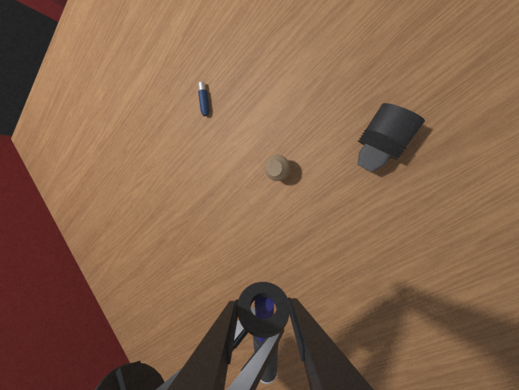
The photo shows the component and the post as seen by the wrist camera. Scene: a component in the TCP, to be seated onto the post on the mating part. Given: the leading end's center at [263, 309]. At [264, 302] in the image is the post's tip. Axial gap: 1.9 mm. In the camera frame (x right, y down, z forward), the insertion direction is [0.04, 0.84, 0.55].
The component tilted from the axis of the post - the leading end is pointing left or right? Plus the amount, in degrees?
Left, 3 degrees
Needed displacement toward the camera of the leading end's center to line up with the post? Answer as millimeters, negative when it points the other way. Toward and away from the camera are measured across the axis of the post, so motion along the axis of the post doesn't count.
-5
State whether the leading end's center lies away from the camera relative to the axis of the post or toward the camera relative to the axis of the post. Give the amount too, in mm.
Toward, 5 mm
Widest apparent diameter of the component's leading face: 53 px
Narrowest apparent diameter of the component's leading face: 51 px
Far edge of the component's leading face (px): [262, 286]
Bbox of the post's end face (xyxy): [254, 293, 274, 312]
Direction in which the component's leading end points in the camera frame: [-0.01, 0.84, 0.55]
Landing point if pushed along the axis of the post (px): [263, 311]
